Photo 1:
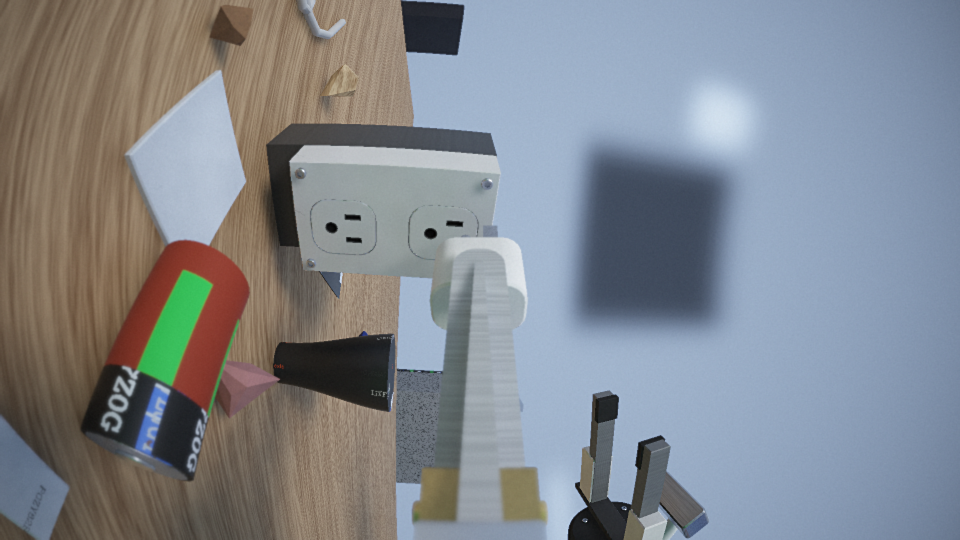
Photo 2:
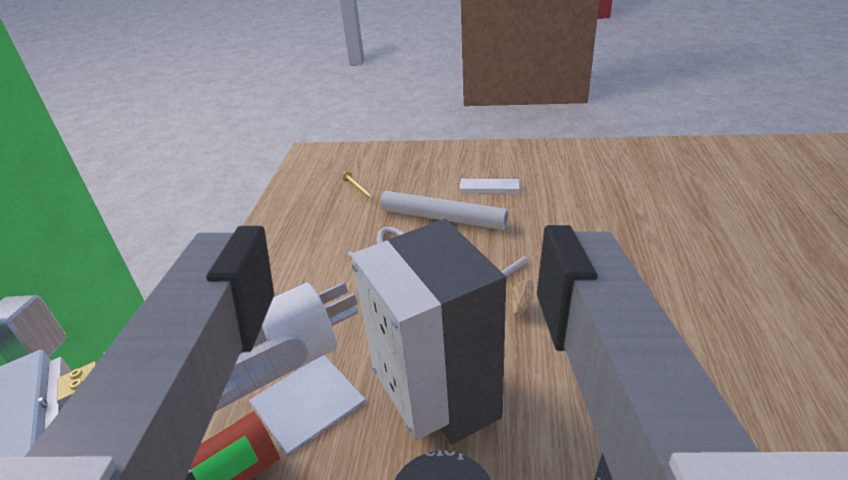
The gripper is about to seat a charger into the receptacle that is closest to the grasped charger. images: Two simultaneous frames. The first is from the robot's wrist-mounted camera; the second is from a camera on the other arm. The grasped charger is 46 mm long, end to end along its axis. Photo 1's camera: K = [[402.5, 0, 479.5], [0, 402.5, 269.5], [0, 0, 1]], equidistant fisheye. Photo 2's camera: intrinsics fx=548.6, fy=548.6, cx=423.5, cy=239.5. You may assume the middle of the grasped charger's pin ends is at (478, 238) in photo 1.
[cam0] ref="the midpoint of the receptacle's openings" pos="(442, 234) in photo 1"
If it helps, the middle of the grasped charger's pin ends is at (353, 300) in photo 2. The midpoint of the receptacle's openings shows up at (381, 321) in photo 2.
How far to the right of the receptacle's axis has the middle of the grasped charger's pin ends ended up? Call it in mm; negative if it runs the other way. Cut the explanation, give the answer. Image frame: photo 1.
16.5
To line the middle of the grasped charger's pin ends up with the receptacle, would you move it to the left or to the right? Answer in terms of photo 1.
Left
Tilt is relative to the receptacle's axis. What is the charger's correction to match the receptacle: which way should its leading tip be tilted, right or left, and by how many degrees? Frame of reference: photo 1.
Left, 3.2 degrees
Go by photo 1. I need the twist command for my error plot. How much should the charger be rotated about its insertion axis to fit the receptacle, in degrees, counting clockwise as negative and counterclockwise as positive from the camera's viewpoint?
-7.1°
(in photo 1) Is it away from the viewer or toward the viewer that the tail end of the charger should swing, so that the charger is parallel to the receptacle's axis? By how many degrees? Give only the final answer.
Toward, 2.2°
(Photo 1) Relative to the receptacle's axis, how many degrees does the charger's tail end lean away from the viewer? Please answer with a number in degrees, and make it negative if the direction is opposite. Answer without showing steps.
2.2
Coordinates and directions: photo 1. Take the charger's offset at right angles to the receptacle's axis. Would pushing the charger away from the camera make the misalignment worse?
No
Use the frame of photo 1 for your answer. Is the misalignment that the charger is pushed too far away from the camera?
No
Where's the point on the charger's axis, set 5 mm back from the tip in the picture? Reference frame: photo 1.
(478, 244)
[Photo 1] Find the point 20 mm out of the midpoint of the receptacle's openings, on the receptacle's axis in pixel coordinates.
(442, 258)
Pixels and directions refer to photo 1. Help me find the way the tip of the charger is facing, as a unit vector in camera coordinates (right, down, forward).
[0.00, -0.63, 0.78]
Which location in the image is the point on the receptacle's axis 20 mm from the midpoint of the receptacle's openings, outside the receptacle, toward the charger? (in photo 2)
(346, 336)
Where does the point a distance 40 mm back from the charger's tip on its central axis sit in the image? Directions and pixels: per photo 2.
(280, 335)
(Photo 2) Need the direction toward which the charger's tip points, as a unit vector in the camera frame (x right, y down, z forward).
[0.85, -0.39, 0.34]
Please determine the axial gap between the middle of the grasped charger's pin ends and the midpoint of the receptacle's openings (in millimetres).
10.8 mm
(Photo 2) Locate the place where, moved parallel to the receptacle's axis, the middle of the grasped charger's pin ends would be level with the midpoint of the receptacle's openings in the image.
(373, 292)
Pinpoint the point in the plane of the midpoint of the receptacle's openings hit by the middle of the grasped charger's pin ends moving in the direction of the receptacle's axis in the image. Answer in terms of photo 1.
(477, 226)
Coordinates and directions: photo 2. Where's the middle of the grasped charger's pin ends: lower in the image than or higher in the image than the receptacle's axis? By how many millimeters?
Higher, 15.5 mm
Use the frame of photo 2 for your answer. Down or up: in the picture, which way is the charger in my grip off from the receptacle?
up
